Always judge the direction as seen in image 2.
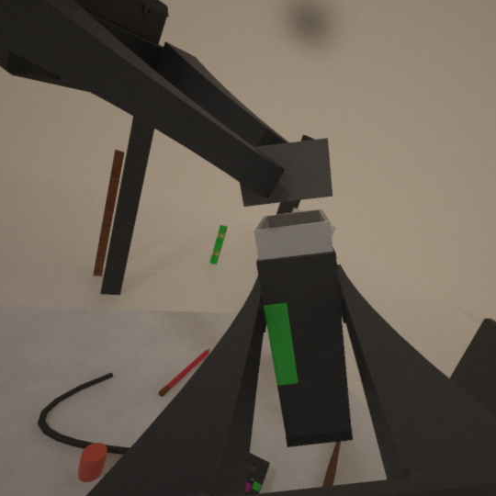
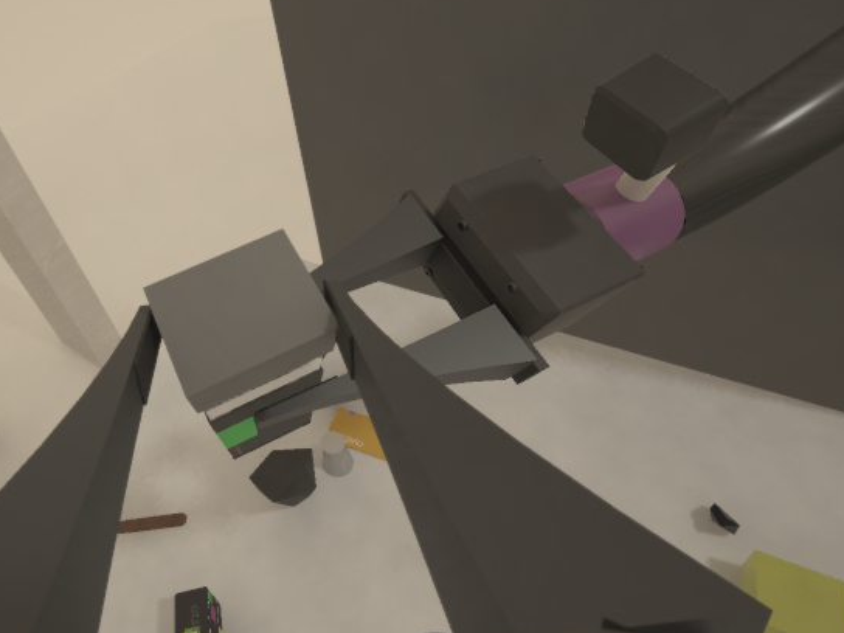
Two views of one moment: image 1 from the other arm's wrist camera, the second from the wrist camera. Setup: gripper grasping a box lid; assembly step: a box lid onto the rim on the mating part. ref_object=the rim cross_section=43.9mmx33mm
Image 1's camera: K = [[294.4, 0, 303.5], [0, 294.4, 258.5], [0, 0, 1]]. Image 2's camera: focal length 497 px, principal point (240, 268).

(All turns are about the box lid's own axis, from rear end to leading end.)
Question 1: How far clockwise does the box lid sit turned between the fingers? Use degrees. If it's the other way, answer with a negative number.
-18
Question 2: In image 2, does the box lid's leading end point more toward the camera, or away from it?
away
